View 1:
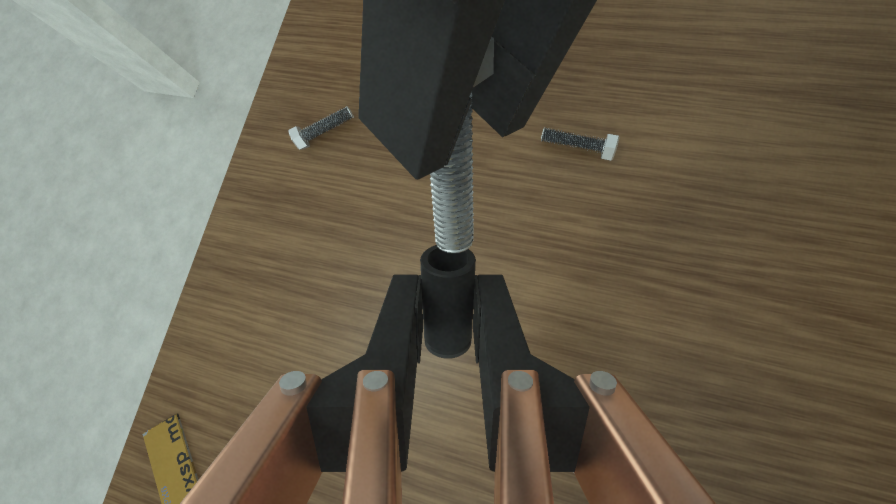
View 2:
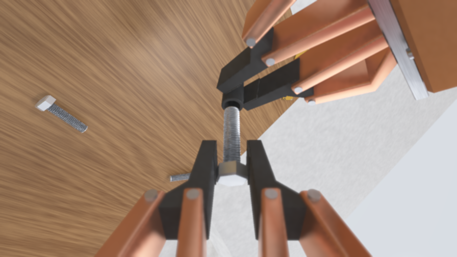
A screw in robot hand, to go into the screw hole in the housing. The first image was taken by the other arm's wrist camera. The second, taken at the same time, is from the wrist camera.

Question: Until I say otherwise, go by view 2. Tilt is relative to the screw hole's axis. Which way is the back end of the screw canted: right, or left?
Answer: It's canted right.
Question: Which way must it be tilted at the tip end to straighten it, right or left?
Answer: right
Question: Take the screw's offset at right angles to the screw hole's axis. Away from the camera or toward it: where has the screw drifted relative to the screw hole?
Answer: Toward it
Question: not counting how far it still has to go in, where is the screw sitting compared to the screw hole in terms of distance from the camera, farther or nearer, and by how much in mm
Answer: nearer, 2.4 mm
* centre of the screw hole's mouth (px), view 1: [447, 258]
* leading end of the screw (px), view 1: [454, 241]
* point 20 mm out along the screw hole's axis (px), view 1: [447, 192]
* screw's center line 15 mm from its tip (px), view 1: [452, 191]
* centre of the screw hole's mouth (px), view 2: [232, 106]
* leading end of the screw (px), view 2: [231, 111]
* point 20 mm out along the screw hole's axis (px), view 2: [230, 129]
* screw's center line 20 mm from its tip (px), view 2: [231, 136]
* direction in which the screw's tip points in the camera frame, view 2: [0.00, -0.80, 0.60]
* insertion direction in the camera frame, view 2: [0.07, -0.80, 0.60]
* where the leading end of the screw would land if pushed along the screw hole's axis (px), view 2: [232, 103]
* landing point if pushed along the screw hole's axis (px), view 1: [454, 262]
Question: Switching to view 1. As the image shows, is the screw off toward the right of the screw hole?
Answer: Yes
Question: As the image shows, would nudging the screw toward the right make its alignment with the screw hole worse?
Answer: Yes
